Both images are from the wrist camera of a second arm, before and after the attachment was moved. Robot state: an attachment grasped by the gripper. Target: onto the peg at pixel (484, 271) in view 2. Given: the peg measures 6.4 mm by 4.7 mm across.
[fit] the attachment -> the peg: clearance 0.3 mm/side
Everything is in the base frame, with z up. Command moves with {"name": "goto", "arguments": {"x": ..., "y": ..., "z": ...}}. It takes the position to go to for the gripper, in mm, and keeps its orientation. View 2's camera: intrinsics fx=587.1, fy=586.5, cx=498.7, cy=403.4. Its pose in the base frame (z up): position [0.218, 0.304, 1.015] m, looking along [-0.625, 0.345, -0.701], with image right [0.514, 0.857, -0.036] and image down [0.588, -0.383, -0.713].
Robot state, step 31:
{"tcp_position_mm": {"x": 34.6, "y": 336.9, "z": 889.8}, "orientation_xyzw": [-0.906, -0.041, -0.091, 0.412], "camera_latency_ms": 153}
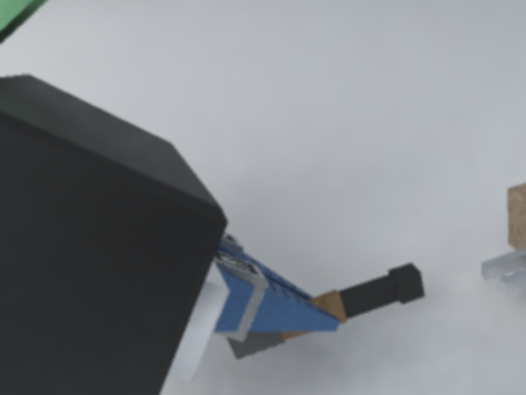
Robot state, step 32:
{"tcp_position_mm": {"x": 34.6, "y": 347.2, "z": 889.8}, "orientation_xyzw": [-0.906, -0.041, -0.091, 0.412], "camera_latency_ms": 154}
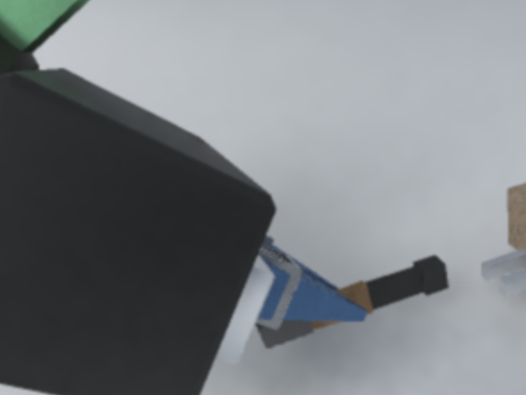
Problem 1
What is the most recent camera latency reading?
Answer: 154 ms

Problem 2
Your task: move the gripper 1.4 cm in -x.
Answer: {"name": "goto", "arguments": {"x": 20.6, "y": 347.2, "z": 889.8}}
